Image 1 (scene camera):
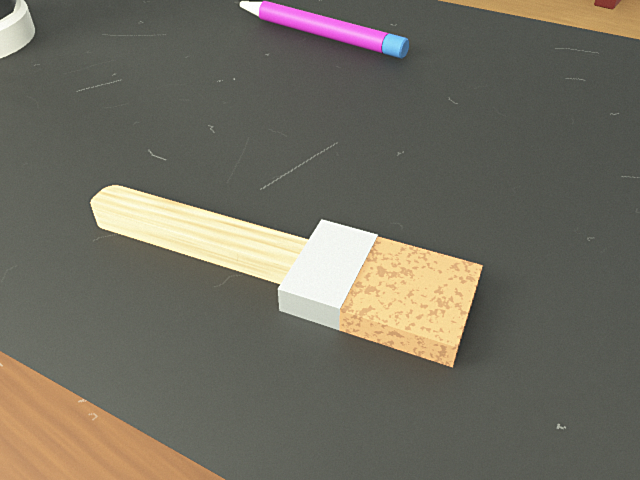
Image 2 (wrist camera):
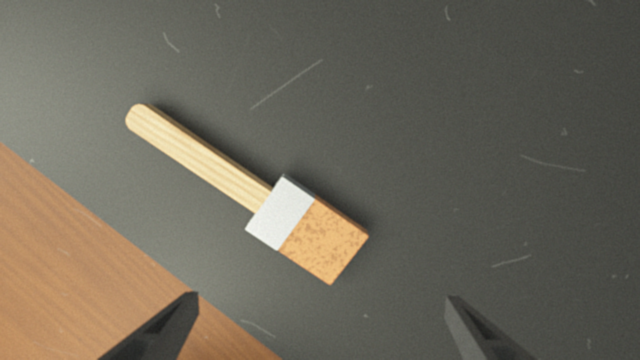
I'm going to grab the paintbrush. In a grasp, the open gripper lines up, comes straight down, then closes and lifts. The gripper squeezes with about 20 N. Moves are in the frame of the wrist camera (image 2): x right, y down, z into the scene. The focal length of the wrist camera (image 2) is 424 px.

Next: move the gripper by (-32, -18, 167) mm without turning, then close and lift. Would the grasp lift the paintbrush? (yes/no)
no

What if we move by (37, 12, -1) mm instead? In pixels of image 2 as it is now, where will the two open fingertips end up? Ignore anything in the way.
(338, 349) and (587, 354)

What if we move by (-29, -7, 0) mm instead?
(91, 277) and (336, 281)

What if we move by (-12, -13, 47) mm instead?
(203, 231) and (377, 234)
